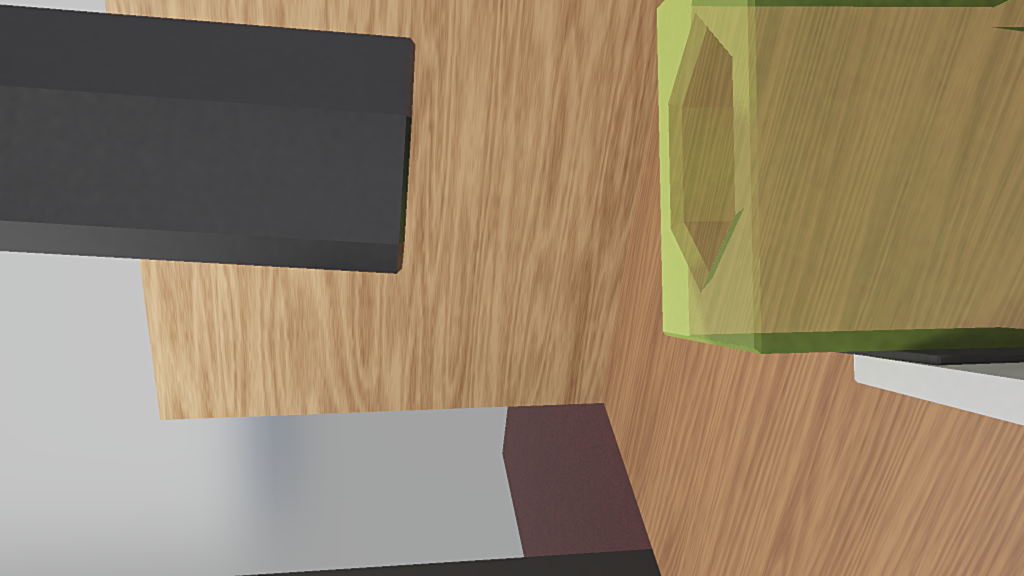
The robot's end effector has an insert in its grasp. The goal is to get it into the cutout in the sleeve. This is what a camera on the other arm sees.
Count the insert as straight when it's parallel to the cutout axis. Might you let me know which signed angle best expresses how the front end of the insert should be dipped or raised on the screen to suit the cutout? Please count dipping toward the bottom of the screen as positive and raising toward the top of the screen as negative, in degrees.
-4°

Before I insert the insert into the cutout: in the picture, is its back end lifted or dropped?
Lifted

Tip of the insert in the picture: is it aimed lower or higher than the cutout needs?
lower

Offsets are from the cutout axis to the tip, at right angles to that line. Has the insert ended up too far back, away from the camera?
Yes

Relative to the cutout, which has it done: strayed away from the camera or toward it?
away

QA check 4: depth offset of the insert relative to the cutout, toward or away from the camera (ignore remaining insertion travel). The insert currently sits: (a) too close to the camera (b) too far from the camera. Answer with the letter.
b
